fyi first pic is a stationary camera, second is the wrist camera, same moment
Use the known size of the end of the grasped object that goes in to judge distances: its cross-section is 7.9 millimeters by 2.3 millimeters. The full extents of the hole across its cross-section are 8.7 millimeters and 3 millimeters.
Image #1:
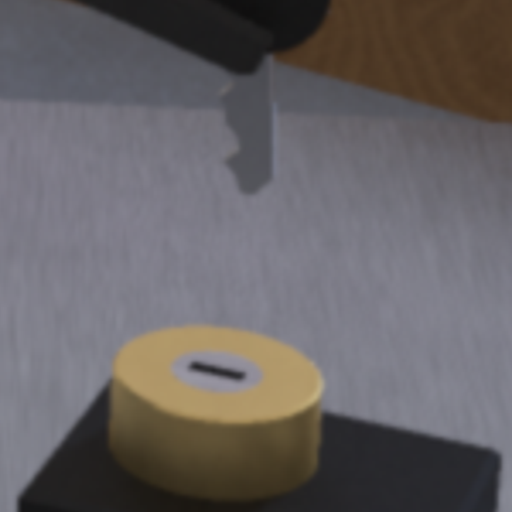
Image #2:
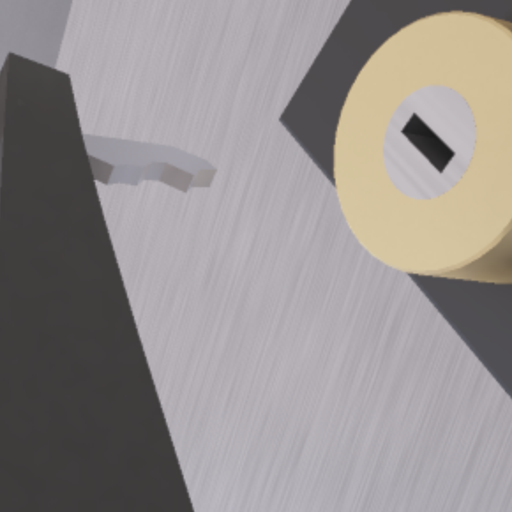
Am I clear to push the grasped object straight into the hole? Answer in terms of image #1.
No. Tilt the grasped object's rear end 4° to the right, pivoting on its tip. Twist it 10° clockwise, as seen from its rear end. Move the grasped object 3.2 mm to the left and 8.9 mm nearer to the camera. Then push it straight in.
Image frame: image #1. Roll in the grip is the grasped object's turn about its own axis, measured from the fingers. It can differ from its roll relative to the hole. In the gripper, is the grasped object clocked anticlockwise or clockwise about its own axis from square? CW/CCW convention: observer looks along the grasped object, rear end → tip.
anticlockwise
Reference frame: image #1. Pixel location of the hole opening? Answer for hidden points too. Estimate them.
[216, 371]
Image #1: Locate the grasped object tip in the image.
[248, 190]
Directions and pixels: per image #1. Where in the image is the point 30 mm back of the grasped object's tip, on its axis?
[245, 11]
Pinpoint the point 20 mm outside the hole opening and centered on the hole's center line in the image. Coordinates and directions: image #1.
[223, 255]
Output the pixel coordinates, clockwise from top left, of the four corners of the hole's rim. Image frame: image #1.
[192, 361], [247, 373], [241, 381], [186, 369]
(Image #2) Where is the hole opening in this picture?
[427, 142]
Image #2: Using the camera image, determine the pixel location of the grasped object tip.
[207, 173]
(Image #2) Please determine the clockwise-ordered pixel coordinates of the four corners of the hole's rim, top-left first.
[414, 111], [456, 153], [441, 174], [400, 131]
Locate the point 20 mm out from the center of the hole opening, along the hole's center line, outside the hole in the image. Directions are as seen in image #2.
[299, 118]
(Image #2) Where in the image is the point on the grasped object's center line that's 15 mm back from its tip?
[102, 159]
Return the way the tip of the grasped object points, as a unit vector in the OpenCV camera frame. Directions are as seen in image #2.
[0.87, 0.09, 0.49]
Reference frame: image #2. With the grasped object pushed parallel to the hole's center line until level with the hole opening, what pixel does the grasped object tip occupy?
[381, 199]
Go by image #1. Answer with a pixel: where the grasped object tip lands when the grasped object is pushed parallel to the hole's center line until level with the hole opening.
[239, 347]
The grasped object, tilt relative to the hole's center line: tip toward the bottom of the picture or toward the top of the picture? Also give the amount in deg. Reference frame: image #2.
up, 1°
